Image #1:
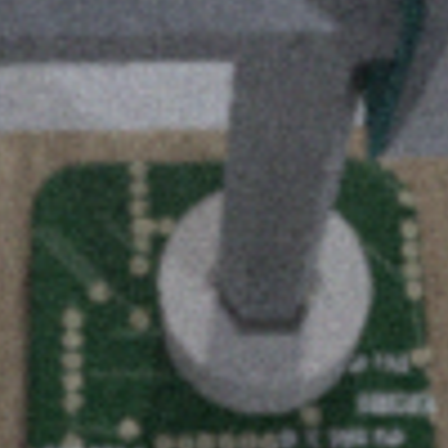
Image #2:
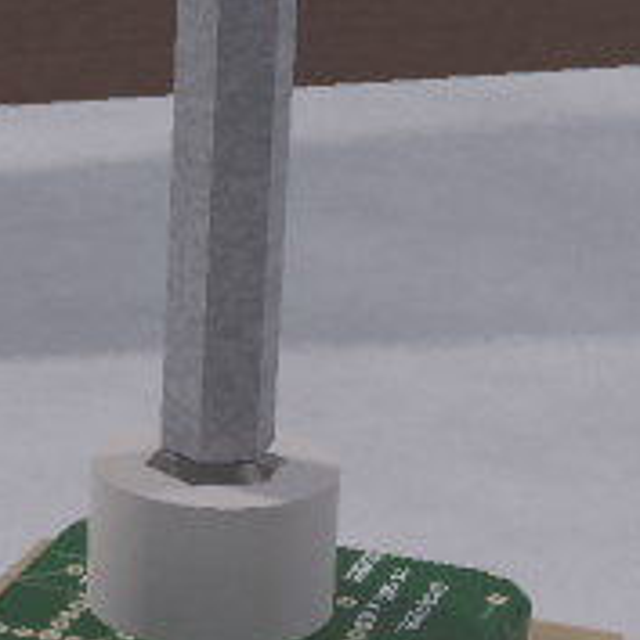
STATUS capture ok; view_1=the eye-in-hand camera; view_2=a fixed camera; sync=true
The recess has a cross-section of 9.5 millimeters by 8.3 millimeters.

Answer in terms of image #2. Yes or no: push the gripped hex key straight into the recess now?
Yes. It's lined up and straight, so slide it straight in.

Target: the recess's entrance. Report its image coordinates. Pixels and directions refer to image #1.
(264, 283)

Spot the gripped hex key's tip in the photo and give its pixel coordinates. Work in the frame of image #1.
(264, 280)

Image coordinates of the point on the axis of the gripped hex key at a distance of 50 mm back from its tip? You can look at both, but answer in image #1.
(298, 83)

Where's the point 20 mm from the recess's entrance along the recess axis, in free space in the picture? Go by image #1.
(274, 219)

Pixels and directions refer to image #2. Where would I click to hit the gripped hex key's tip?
(216, 449)

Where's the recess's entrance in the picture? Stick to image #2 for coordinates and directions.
(216, 462)

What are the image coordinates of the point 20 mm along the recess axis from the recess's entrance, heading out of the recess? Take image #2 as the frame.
(227, 215)

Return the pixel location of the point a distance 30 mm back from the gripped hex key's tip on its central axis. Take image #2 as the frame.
(234, 72)

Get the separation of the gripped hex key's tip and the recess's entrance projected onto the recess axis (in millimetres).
1.0 mm

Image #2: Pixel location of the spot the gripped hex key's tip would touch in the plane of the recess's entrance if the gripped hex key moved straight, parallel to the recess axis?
(216, 462)

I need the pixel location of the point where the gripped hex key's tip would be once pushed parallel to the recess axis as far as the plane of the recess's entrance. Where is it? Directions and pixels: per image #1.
(263, 283)

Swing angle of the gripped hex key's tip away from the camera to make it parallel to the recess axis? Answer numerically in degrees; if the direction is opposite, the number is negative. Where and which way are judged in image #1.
0
